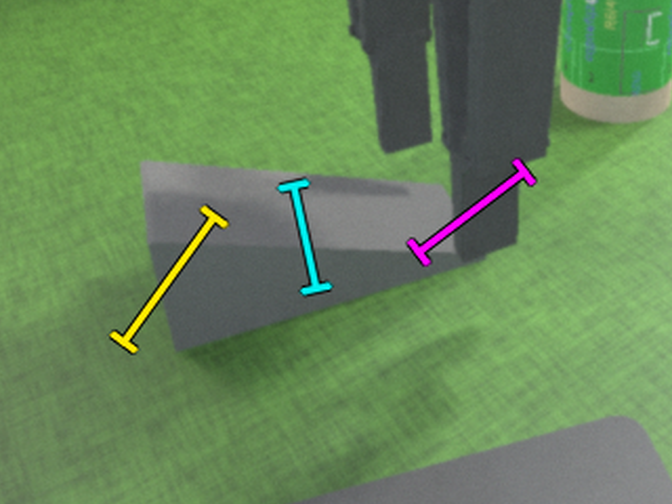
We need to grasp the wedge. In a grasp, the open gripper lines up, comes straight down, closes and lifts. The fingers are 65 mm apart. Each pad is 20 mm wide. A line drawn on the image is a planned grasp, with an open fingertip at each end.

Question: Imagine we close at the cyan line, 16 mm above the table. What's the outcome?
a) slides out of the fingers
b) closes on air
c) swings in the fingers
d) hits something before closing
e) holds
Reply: e
